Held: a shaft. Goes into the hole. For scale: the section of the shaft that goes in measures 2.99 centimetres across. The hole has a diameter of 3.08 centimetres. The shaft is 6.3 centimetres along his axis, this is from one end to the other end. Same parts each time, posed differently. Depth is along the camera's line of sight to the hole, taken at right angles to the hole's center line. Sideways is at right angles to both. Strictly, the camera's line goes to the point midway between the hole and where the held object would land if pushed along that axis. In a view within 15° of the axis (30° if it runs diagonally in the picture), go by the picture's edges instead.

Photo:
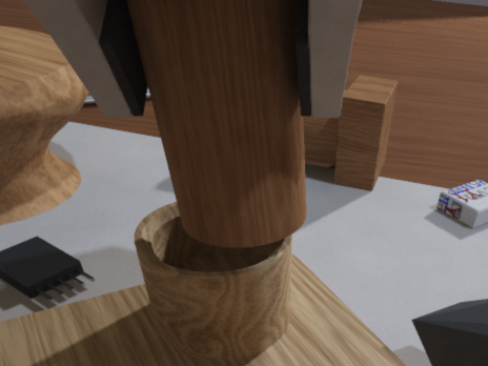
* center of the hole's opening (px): (215, 231)
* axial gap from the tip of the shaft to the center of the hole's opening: 4.6 mm

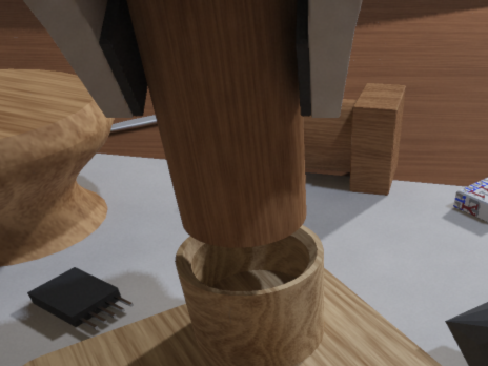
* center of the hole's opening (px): (250, 251)
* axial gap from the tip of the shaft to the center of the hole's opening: 10.0 mm

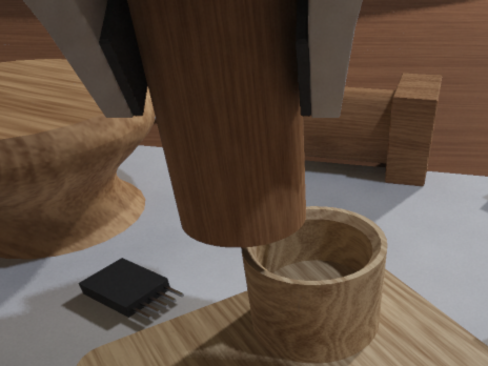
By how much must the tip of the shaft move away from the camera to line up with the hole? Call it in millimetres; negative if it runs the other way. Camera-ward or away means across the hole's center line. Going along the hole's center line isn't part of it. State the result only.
1.5
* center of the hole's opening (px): (314, 241)
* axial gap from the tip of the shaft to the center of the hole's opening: 8.7 mm

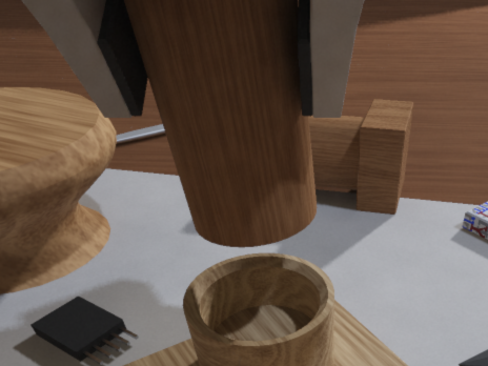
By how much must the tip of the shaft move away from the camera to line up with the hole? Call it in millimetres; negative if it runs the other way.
-11.1
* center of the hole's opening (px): (259, 294)
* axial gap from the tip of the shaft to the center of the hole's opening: 15.8 mm

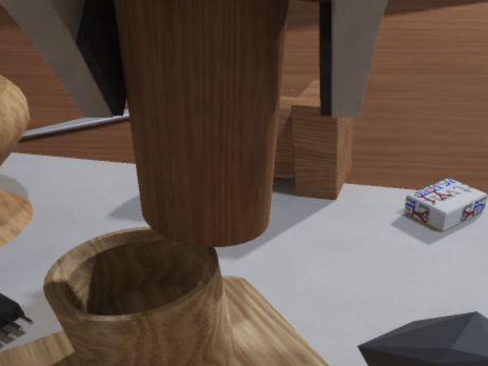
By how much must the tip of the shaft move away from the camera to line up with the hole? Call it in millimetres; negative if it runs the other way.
-9.5
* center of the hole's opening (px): (133, 267)
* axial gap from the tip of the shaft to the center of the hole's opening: 5.4 mm

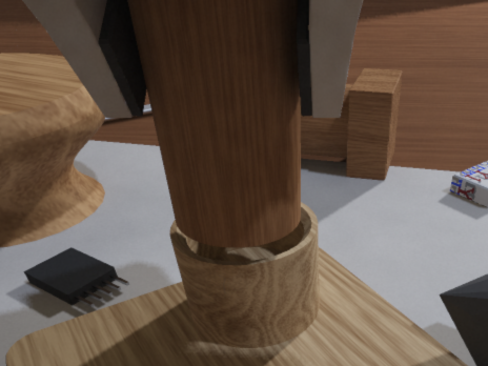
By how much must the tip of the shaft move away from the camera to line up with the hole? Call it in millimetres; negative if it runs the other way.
5.4
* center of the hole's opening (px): (244, 224)
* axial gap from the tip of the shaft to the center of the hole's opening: 5.5 mm

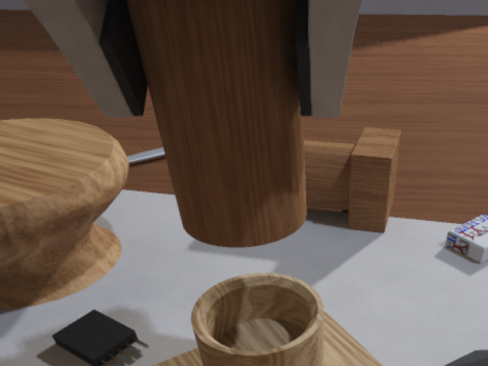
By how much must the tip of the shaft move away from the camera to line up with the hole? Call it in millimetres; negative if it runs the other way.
0.0
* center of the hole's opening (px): (258, 309)
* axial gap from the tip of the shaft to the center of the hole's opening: 28.9 mm

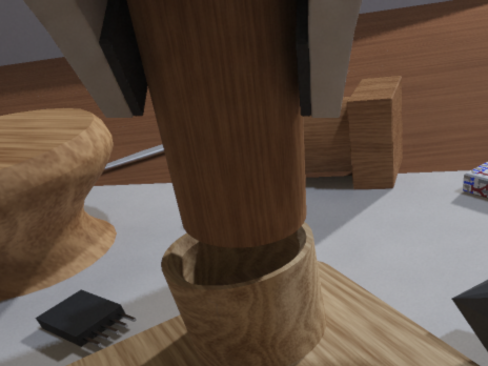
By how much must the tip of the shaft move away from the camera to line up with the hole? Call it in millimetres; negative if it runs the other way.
-2.3
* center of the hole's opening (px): (237, 246)
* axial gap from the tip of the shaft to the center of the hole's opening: 6.2 mm
